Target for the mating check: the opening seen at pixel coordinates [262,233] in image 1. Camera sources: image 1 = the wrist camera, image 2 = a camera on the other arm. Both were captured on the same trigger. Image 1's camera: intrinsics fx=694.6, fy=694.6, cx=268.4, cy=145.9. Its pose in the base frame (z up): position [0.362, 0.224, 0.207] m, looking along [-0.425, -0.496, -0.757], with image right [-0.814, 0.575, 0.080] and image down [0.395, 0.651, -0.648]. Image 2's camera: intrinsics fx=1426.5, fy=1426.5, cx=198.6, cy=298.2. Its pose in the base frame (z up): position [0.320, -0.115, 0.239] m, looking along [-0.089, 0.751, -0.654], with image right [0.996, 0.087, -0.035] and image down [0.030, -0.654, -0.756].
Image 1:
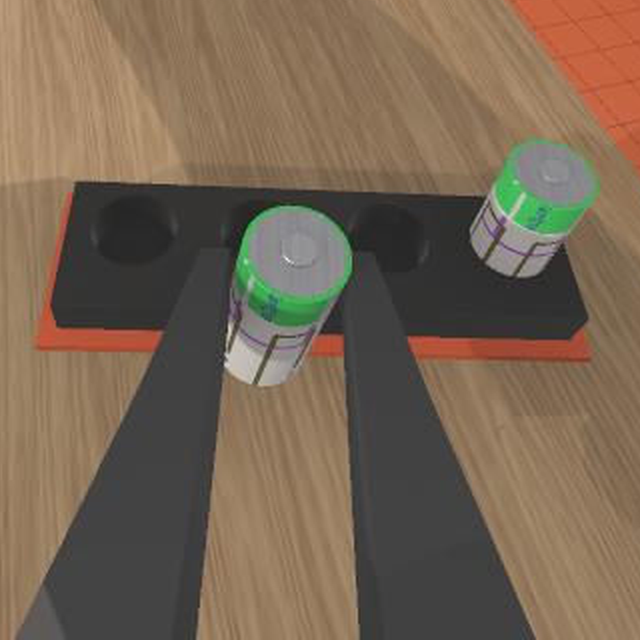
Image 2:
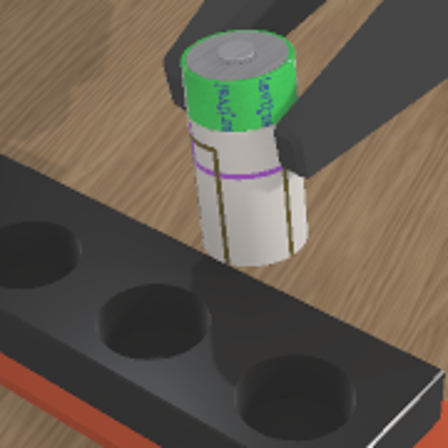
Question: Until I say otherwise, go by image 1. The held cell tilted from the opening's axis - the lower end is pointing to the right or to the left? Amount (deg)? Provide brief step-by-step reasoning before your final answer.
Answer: Lower end at (261, 341)
50 mm back along its center line: (298, 251)
If it were straight, that would be at (276, 247)
The difference has a component of 22.0 px to the right
At about 4.34 px/mm, that's 22.0 / 4.34 = 5.1 mm
Its rear end leans asin(5.1 / 50) = 6° that way, so its lower end points to the left
=> 6 degrees left

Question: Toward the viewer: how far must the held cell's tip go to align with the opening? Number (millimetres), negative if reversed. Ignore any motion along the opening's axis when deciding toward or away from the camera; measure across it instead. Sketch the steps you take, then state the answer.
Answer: Image 1: lower end at (261, 341), opening at (262, 233)
Image 2: lower end at (255, 237), opening at (153, 321)
Let g be the gap along the axis, d the offset away from image 1's camera, and s the offset to the right in image 1
s ≈ 4.3 mm
In image 1 it looks -30.5 mm out along the axis: 0.55 g + 0.83 d - 0.01 s = -30.5
In image 2 it looks 18.7 mm out along the axis: 0.75 g - 0.41 d + 0.52 s = 18.7
Solving: g = 1.4 mm, d = -37.6 mm
=> -37.6
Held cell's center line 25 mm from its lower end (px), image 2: (246, 150)
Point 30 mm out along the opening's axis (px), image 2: (145, 218)
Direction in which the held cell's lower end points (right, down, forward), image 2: [0.10, 0.80, 0.59]
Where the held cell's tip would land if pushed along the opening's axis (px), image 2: (255, 241)
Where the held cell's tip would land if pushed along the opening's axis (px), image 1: (260, 343)
